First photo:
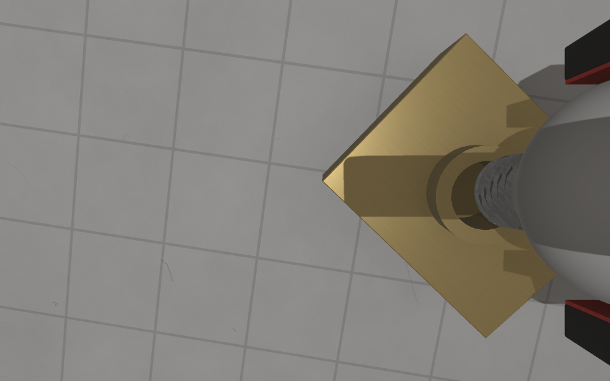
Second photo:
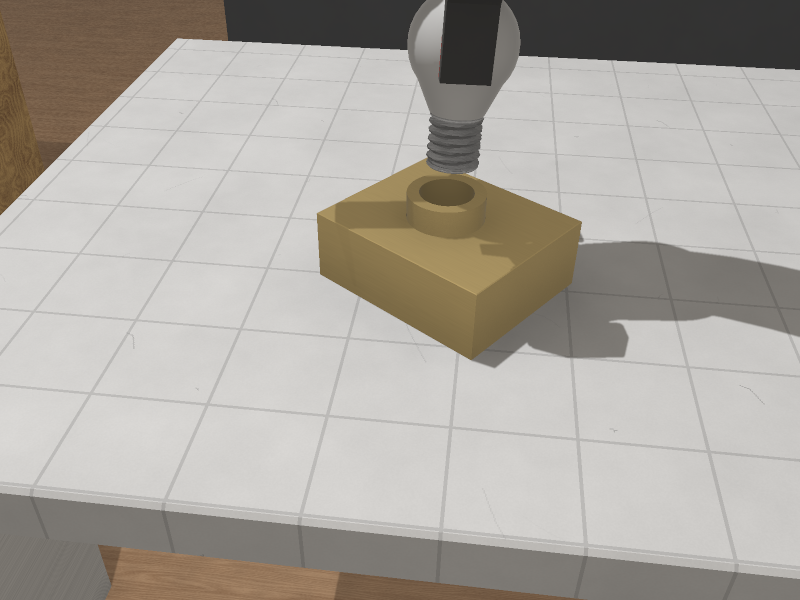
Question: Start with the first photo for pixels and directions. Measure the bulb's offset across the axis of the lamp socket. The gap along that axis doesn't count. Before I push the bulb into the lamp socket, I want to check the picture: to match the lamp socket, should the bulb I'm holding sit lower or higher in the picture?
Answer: lower
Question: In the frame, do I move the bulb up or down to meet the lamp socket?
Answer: down
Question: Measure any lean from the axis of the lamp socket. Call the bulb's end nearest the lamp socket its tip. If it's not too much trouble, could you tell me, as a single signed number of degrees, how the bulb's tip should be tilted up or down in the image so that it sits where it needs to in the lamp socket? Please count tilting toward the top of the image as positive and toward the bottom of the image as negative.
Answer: +7°
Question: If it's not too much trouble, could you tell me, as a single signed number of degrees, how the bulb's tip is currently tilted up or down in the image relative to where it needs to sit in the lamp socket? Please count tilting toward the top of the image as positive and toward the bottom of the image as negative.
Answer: -7°
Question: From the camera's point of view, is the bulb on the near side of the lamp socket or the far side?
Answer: The far side.
